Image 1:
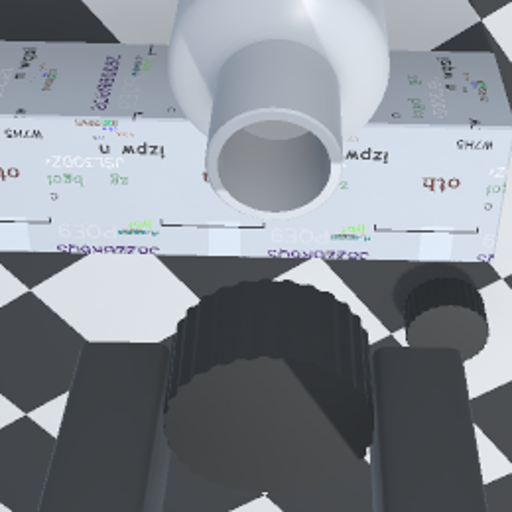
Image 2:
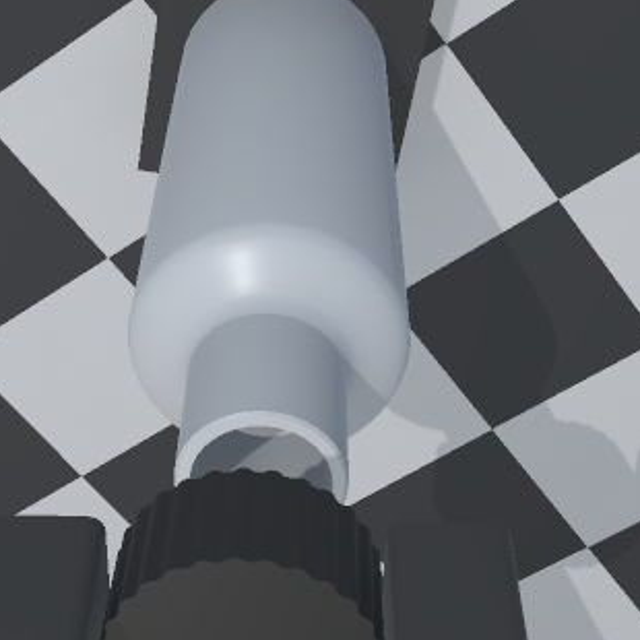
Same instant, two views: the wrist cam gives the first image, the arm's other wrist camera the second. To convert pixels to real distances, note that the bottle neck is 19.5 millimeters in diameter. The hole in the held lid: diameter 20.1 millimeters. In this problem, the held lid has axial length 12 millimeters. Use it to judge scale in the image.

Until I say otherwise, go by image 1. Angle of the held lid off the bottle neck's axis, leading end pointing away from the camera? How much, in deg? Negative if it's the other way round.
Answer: -3
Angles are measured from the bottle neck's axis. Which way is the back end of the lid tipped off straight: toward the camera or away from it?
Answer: The back end is tipped away from the camera.
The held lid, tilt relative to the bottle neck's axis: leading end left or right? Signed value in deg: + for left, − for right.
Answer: 1
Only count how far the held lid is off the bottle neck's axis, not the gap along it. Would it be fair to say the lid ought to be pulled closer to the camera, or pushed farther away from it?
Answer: pulled
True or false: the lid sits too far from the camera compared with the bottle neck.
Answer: True
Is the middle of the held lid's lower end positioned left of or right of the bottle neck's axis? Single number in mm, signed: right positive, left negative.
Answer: 0.6
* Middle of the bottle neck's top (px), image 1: [274, 167]
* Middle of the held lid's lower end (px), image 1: [271, 350]
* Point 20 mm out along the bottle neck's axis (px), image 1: [270, 261]
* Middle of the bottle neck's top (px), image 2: [261, 483]
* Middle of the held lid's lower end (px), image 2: [249, 576]
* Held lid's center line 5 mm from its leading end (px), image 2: [246, 614]
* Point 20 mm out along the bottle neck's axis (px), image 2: [254, 614]
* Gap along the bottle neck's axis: 25.3 mm
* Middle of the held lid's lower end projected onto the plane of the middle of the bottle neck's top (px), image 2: [259, 410]
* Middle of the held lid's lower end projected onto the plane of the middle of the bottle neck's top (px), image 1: [275, 223]
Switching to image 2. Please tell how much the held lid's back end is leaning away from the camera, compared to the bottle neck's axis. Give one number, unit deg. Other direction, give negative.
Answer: -3
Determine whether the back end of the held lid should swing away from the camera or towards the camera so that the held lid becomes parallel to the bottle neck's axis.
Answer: Away
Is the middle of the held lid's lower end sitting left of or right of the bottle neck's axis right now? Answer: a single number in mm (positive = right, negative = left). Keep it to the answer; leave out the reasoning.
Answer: -0.7
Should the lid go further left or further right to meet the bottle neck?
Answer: right
